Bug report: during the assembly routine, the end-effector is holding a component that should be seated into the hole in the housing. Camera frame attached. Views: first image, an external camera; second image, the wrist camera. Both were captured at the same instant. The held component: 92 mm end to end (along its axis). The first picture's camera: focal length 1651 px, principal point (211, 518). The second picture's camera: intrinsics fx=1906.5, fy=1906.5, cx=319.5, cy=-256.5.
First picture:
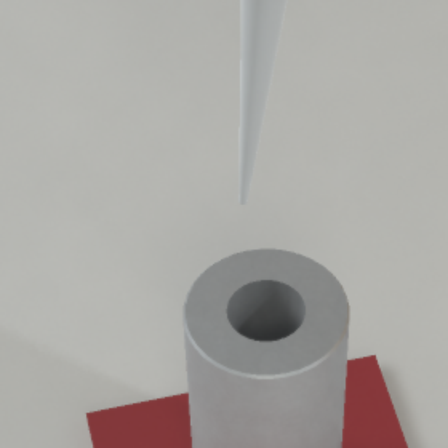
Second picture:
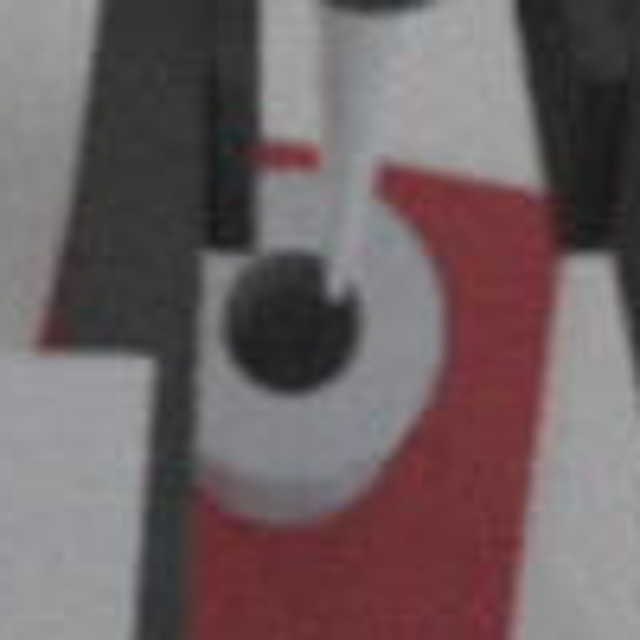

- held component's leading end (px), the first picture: (243, 201)
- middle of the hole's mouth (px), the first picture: (266, 310)
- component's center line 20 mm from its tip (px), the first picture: (252, 114)
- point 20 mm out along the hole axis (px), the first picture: (265, 220)
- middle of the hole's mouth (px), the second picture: (291, 321)
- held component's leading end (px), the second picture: (335, 290)
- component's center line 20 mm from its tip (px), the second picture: (346, 179)
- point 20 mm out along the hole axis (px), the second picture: (295, 279)
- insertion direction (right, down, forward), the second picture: [-0.03, 0.43, 0.90]
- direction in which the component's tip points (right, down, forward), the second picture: [-0.03, 0.59, 0.81]
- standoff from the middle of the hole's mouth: 23.9 mm
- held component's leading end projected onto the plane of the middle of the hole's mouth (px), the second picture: (324, 339)
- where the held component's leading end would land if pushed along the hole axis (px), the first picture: (245, 309)
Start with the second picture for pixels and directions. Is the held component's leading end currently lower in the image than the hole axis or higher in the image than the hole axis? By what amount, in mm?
1.4 mm lower
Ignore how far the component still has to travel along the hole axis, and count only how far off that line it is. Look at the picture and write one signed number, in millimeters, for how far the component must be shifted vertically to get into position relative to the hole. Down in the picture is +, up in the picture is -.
-1.4 mm
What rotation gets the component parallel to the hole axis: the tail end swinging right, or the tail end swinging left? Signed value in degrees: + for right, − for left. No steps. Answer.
0
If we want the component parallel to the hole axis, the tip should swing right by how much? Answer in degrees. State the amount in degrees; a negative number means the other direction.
0
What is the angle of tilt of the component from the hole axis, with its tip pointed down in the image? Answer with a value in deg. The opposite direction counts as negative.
+11
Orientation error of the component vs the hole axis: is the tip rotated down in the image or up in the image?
down
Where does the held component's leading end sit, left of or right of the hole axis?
right
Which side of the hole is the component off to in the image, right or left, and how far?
Right, 2.8 mm
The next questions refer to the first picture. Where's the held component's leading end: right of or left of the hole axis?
left
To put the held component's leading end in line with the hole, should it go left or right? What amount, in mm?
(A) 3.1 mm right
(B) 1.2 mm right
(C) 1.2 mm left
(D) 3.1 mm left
A
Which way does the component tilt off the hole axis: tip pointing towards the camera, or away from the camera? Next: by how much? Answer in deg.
10° away
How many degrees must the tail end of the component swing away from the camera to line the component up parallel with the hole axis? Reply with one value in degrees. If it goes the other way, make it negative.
+10
